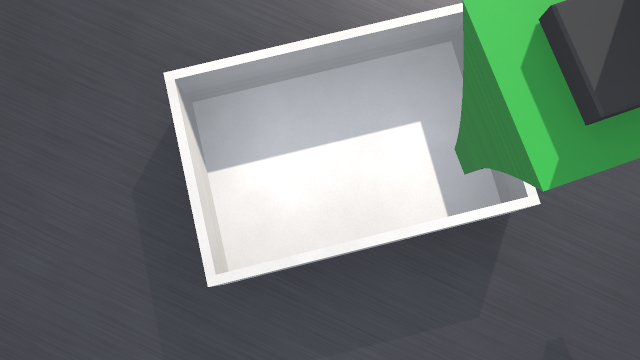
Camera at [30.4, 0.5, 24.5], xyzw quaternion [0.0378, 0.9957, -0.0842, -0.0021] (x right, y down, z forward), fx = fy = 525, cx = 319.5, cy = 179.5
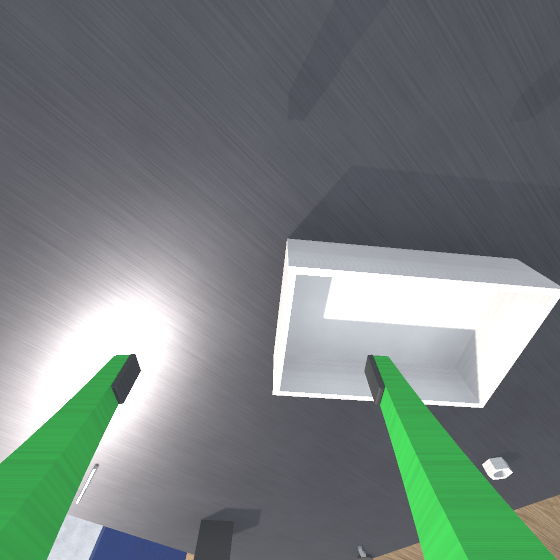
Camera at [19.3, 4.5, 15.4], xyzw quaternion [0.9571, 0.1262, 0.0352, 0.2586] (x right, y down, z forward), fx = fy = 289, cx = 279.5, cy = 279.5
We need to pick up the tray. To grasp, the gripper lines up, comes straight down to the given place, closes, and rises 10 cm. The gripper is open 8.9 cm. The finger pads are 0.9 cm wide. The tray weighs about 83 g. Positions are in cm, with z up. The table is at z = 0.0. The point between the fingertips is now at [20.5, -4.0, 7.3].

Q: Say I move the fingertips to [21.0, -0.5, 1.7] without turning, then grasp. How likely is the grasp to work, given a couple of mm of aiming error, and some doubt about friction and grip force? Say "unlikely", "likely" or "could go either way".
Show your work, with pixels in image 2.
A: Open fingertips: [197, 231] and [375, 232]
Their height above the table: 1.7 cm
Way in: clear.
Between the pads: nothing. They close 0.6 cm to the side of it.
Answer: unlikely

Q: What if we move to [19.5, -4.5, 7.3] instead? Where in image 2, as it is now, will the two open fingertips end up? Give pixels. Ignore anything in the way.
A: [112, 364] and [337, 365]
